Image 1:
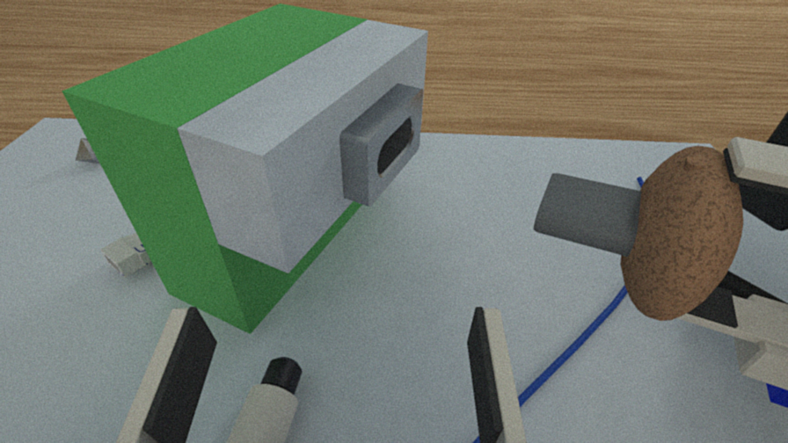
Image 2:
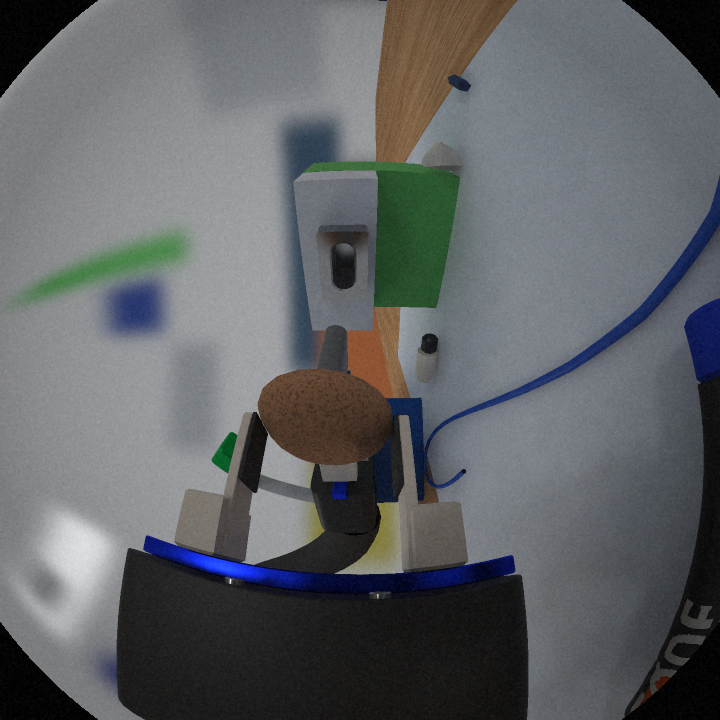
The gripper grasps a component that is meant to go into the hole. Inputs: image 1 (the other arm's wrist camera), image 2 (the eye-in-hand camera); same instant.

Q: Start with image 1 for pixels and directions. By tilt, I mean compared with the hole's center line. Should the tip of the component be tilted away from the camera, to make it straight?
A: No
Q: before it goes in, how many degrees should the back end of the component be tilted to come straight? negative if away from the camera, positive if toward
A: -3°
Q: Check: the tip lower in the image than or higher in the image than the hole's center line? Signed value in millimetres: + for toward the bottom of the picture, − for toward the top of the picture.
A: 4.6
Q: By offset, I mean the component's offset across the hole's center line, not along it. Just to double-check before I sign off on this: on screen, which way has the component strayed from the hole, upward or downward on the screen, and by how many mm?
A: Downward, 4.6 mm
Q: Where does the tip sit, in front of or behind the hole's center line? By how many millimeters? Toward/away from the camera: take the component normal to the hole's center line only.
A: In front, 7.1 mm
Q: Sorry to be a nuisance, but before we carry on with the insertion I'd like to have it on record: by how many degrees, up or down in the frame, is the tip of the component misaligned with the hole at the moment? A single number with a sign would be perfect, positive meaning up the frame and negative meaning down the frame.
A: -3°
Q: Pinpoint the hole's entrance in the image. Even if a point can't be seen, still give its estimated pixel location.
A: [397, 145]
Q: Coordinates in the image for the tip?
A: [543, 200]
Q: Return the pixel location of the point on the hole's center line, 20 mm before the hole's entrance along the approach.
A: [445, 159]
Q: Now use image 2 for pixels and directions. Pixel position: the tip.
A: [337, 346]
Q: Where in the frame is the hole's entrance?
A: [343, 268]
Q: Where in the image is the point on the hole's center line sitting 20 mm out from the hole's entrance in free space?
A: [341, 285]
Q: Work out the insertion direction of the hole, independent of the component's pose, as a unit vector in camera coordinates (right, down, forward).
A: [0.00, -0.74, 0.67]
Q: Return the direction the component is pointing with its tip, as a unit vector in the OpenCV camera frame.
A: [0.07, -0.75, 0.66]
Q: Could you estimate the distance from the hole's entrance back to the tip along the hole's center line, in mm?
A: 58.3 mm
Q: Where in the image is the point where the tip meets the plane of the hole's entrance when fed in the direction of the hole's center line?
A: [343, 279]
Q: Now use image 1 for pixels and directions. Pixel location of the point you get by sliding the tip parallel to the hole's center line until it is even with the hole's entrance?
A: [387, 155]
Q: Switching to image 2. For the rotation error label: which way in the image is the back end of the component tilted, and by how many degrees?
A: Left, 4°
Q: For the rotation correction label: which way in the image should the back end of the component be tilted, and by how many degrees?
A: Right, 4°
